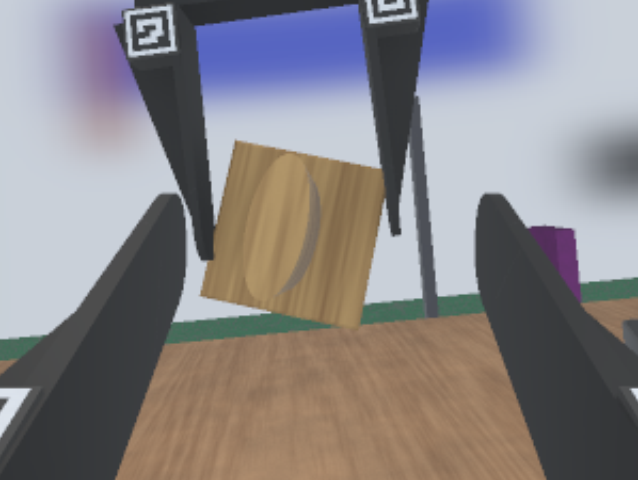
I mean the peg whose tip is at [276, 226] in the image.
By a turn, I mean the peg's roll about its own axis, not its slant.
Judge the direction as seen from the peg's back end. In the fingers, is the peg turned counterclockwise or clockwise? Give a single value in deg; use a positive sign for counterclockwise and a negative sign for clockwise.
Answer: 19

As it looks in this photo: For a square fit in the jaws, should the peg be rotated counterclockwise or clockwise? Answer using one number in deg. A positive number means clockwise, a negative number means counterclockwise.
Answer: -19

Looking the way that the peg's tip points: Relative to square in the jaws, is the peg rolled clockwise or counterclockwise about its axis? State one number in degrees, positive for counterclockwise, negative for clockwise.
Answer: 19

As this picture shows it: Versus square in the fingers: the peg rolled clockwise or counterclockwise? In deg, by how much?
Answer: 19° clockwise
